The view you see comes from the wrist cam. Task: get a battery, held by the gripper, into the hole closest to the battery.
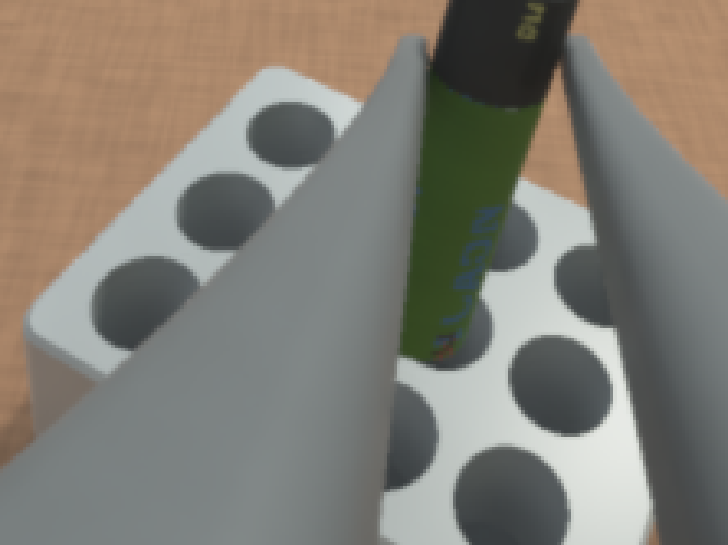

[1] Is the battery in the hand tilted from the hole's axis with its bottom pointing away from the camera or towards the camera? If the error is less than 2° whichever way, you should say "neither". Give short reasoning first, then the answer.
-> Bottom at (412, 320)
50 mm back along its center line: (495, 57)
If it were straight, that would be at (464, 104)
The difference has a component of 61.5 px away from the camera
At about 4.79 px/mm, that's 61.5 / 4.79 = 12.8 mm
Its top leans asin(12.8 / 50) = 15° that way, so its bottom points towards the camera
Answer: Towards
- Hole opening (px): (381, 432)
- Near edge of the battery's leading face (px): (404, 360)
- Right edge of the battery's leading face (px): (465, 336)
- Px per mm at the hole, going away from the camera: 5.4
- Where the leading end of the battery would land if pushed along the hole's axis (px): (387, 425)
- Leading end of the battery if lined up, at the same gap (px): (406, 327)
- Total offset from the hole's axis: 1.7 mm
